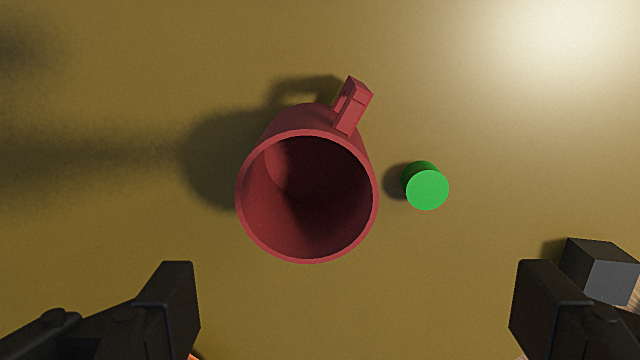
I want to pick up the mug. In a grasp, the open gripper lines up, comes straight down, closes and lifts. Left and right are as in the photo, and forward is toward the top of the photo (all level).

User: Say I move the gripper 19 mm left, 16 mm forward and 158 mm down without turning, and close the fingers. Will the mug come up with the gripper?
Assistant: No

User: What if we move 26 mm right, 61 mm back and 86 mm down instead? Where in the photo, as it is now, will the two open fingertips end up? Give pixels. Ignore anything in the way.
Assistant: (306, 299) and (473, 299)

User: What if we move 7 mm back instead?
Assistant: (199, 317) and (508, 316)

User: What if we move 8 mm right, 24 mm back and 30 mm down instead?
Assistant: (251, 304) and (490, 303)

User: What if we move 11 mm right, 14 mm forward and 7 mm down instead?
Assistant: (239, 236) and (549, 235)

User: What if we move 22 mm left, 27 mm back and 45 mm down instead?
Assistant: (182, 286) and (397, 285)

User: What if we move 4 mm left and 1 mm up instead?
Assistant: (182, 298) and (500, 297)

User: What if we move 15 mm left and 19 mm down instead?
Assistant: (166, 260) and (438, 259)
